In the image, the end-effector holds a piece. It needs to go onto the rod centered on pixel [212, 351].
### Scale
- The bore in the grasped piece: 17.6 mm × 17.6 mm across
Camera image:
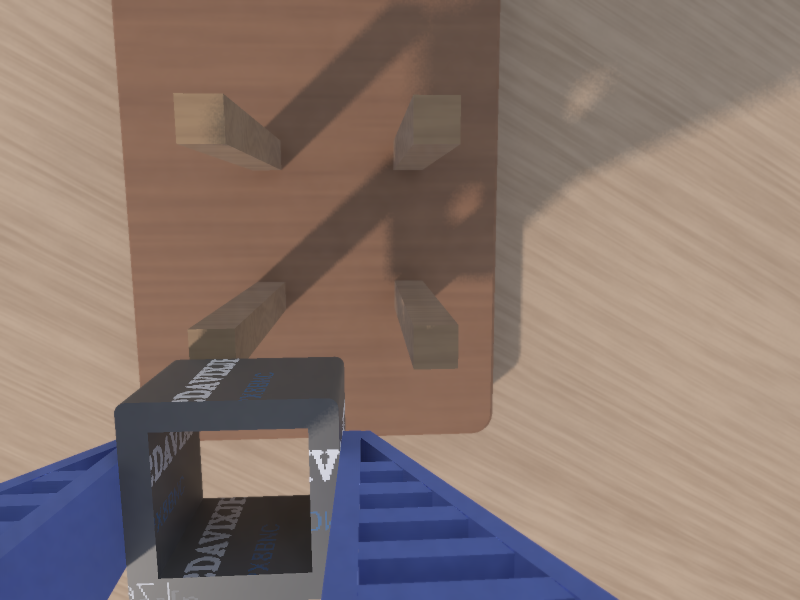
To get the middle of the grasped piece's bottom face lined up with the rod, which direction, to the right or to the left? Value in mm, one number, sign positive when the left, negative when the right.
6.7
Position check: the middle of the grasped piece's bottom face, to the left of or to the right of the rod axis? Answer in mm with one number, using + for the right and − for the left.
6.7
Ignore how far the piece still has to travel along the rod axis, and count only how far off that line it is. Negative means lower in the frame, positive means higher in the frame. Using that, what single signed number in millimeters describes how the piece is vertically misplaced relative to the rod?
-13.0 mm
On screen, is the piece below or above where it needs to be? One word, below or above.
below
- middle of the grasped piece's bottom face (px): (261, 439)
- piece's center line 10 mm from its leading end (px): (248, 469)
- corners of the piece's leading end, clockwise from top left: (170, 359), (344, 356), (347, 515), (180, 520)
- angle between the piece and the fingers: 0°
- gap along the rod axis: 1.0 mm
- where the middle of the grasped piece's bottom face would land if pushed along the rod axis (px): (262, 436)
